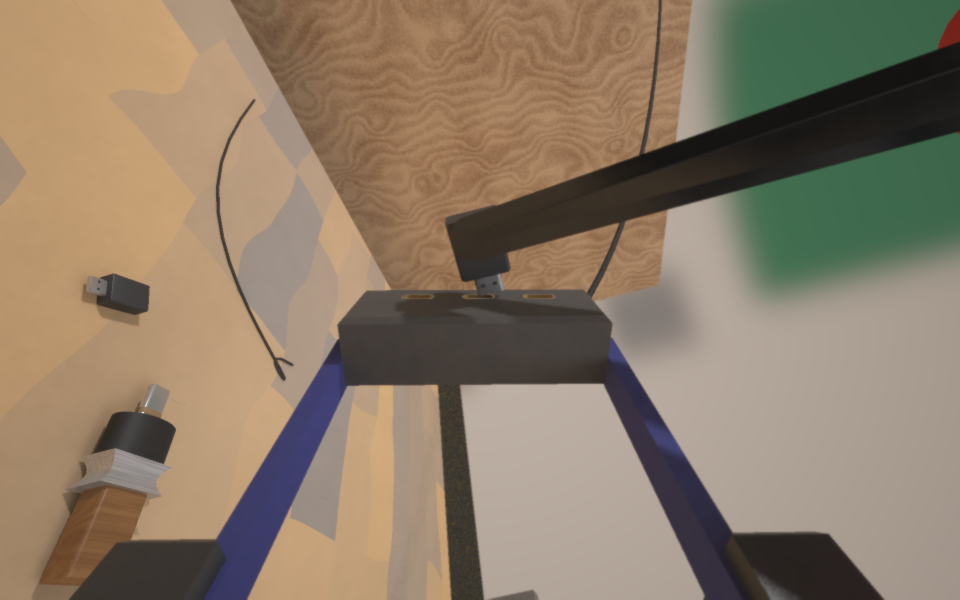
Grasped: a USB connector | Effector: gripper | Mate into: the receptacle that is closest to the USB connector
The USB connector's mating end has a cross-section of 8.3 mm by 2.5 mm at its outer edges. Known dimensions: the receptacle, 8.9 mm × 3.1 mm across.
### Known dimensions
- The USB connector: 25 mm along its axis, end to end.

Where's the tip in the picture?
[491, 292]
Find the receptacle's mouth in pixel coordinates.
[478, 296]
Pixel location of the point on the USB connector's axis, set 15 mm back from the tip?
[479, 247]
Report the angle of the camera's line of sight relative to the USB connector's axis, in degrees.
64
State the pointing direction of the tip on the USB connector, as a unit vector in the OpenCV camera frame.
[0.24, 0.86, 0.46]
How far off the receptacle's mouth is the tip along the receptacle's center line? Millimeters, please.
1.1 mm
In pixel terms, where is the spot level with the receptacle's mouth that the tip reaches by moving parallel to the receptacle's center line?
[490, 295]
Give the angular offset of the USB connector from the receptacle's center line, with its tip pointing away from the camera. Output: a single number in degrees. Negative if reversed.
9
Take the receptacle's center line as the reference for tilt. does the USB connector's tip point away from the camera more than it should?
yes
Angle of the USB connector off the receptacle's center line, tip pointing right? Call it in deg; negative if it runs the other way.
13
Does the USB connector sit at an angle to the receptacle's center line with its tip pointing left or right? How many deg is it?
13 degrees right
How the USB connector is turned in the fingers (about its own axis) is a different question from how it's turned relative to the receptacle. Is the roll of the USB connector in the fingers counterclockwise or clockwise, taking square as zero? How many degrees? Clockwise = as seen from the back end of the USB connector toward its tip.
22 degrees counterclockwise
